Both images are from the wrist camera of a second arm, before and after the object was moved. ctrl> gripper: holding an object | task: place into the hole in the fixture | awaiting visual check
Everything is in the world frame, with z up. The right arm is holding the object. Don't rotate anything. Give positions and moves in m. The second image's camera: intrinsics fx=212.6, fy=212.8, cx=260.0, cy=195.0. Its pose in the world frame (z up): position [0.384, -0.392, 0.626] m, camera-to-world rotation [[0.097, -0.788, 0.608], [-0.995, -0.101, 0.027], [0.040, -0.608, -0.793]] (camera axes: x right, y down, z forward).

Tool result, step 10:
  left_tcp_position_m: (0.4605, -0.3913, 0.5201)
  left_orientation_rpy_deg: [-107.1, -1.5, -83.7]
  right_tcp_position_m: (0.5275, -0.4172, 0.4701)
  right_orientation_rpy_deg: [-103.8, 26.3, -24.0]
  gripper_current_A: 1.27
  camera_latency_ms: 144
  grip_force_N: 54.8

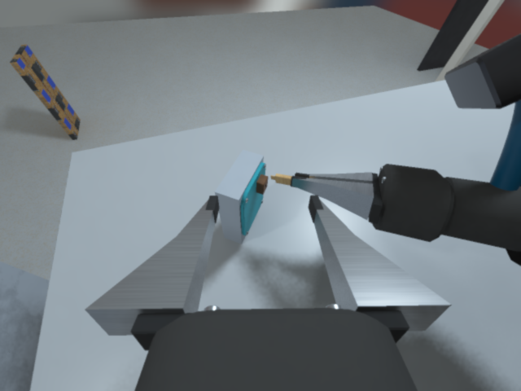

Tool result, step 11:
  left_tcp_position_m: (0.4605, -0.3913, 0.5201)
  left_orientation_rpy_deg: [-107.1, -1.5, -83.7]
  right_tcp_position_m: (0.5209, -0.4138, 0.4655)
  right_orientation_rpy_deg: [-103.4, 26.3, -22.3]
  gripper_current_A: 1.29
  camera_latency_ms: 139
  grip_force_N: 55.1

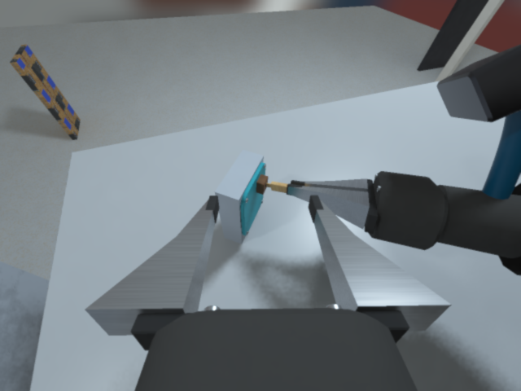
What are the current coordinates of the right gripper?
(0.5209, -0.4138, 0.4655)

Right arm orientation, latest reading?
[-103.4, 26.3, -22.3]
